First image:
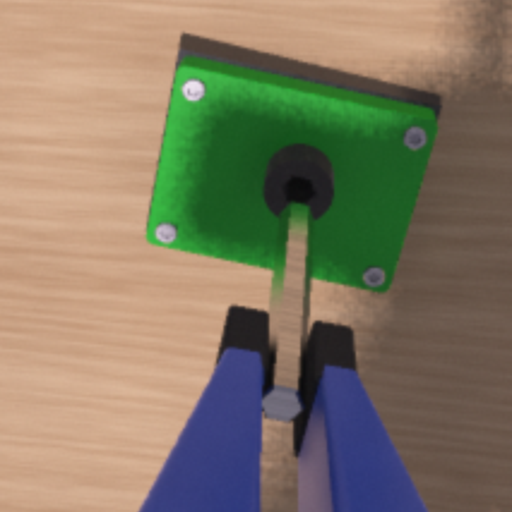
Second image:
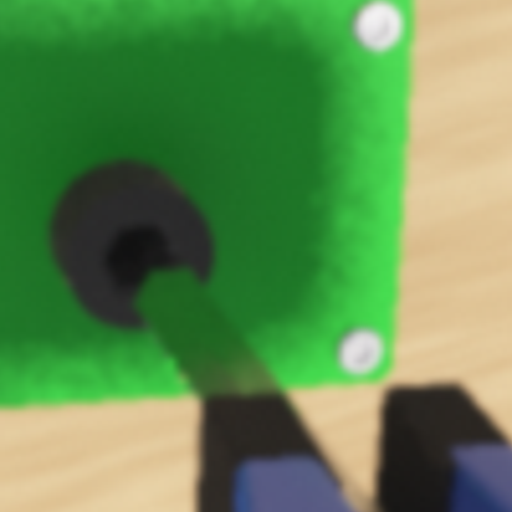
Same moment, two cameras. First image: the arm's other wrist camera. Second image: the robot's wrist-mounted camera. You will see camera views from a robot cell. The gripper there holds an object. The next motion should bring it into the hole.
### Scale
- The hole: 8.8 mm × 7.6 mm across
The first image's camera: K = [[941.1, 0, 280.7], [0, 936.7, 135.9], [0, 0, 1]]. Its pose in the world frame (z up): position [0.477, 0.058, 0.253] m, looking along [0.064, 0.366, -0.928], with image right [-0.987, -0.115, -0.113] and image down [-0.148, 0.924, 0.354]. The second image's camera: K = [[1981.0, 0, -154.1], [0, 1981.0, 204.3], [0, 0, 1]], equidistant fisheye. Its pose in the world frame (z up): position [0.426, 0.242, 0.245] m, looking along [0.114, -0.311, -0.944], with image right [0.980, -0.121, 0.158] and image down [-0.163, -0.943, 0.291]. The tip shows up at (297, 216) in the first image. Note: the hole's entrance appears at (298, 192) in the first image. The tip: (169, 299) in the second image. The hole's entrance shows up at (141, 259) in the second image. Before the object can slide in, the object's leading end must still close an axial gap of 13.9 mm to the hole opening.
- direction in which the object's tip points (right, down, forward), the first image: [0.05, -0.37, 0.93]
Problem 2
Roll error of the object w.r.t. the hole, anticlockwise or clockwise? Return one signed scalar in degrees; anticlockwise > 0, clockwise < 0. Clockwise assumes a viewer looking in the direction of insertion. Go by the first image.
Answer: 0
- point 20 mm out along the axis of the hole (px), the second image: (182, 317)
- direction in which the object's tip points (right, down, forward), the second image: [-0.10, -0.29, 0.95]
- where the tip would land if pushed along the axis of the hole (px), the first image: (298, 192)
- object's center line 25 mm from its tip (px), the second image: (230, 383)
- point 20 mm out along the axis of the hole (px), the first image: (296, 228)
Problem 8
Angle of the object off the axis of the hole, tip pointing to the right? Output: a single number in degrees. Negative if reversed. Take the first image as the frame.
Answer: 0
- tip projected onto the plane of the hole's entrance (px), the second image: (141, 259)
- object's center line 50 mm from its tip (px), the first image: (287, 332)
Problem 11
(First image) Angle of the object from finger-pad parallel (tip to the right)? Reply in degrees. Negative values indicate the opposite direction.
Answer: 3
